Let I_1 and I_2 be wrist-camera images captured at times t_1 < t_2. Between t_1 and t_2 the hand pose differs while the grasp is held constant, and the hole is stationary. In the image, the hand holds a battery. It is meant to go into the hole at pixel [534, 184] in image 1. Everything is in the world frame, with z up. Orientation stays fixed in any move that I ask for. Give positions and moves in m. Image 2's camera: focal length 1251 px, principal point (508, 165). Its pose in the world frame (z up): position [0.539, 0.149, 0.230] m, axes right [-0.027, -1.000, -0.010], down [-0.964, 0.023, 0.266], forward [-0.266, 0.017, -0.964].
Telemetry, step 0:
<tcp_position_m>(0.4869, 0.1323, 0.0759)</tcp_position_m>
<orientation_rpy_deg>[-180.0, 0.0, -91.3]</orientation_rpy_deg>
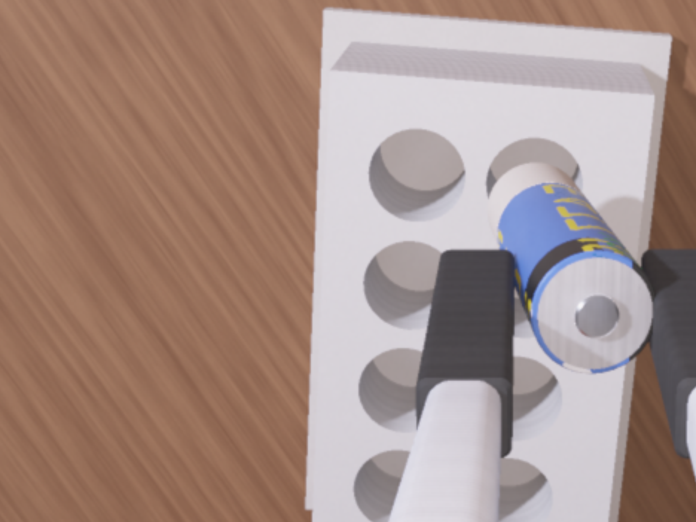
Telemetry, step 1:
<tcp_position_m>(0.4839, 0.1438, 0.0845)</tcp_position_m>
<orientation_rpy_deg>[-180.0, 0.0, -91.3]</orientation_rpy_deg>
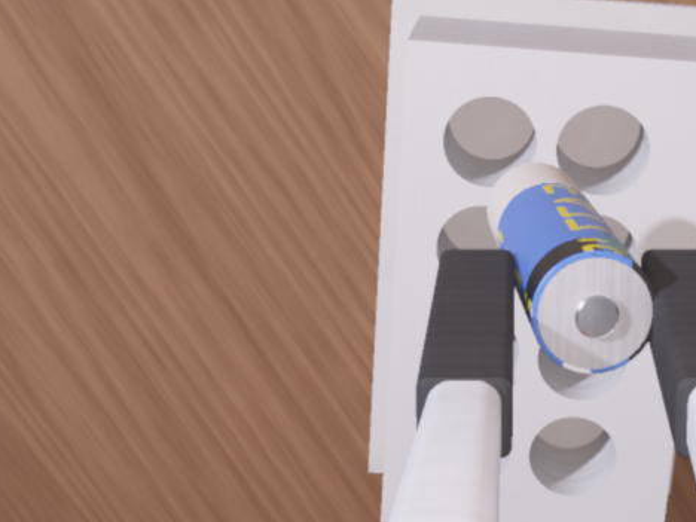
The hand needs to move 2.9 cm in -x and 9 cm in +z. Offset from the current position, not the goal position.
(-0.0290, 0.0000, 0.0900)

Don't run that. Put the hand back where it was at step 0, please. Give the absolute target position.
(0.4869, 0.1323, 0.0759)
